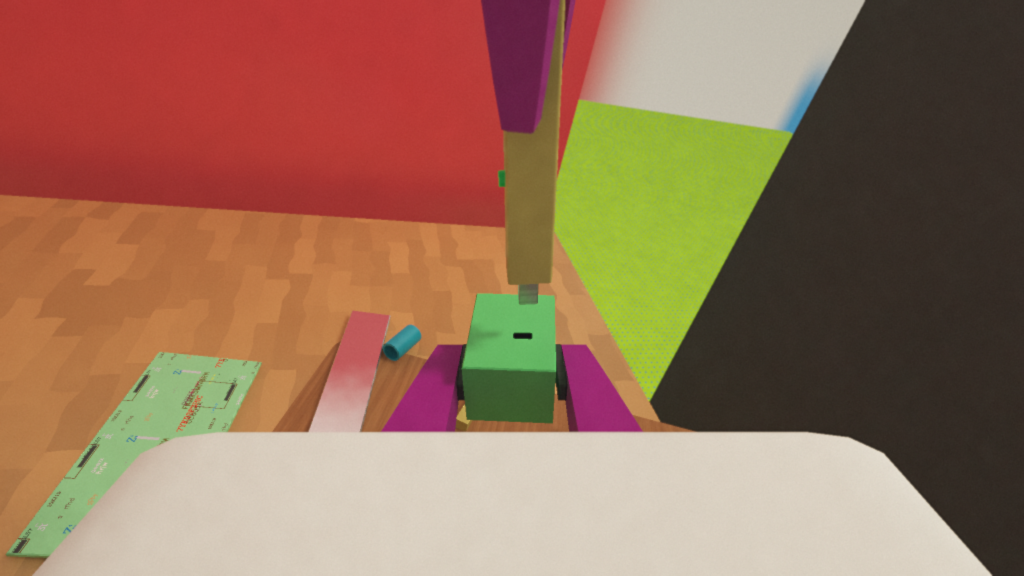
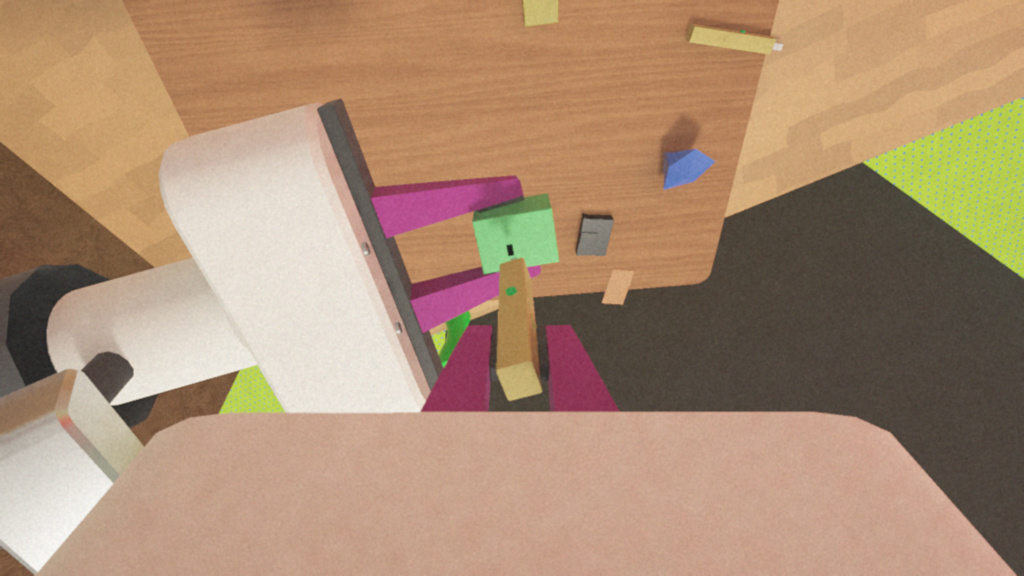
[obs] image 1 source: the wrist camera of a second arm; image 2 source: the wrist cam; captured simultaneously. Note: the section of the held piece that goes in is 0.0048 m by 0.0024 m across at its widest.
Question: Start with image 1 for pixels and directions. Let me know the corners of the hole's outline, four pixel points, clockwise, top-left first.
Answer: (513, 332), (532, 332), (532, 339), (512, 338)

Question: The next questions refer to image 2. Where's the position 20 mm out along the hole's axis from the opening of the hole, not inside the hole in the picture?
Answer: (510, 272)

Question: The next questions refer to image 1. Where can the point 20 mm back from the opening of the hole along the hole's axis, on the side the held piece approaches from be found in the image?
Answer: (523, 271)

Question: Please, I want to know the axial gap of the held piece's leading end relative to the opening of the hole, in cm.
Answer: 0.98 cm

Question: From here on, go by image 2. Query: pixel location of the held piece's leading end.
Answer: (515, 262)

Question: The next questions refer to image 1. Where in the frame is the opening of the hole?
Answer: (522, 335)

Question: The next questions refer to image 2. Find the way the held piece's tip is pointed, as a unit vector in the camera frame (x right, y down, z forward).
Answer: [-0.01, -0.47, 0.88]

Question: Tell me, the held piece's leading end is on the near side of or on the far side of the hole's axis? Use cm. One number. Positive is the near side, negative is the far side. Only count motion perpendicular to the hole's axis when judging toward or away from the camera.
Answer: -0.09

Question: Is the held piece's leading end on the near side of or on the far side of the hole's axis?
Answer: Far side

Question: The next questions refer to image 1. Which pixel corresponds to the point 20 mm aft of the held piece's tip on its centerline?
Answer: (528, 231)

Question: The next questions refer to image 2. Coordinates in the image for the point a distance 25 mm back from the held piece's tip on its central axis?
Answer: (516, 294)

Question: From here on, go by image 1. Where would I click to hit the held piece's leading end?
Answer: (528, 301)

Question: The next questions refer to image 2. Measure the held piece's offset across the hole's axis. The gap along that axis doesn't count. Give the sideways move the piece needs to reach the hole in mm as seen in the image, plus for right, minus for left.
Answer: -1.8 mm

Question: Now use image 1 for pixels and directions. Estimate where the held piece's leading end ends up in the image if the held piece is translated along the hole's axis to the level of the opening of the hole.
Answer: (527, 331)

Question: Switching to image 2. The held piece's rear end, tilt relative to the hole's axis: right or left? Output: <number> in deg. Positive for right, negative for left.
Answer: 0

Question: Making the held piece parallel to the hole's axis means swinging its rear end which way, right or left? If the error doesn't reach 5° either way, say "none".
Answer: none

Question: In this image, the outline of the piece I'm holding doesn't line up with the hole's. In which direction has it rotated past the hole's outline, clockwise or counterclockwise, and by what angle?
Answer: Counterclockwise, 8°.

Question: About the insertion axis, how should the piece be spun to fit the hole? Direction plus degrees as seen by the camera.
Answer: CW 8°

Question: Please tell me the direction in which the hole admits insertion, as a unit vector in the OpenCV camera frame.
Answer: [-0.01, -0.47, 0.88]

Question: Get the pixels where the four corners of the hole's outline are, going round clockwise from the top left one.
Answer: (505, 244), (512, 243), (514, 255), (508, 256)

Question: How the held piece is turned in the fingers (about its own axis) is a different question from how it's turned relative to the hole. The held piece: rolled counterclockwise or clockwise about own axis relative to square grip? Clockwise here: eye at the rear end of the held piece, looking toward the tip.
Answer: Counterclockwise

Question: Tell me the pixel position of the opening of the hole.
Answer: (510, 250)

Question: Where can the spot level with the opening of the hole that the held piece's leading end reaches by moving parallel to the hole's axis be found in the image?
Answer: (514, 252)

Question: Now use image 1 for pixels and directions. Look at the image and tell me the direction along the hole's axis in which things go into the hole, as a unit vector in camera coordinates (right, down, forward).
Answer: [0.01, 0.81, 0.58]

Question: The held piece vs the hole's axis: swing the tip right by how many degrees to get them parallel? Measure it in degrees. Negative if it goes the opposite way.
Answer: 0
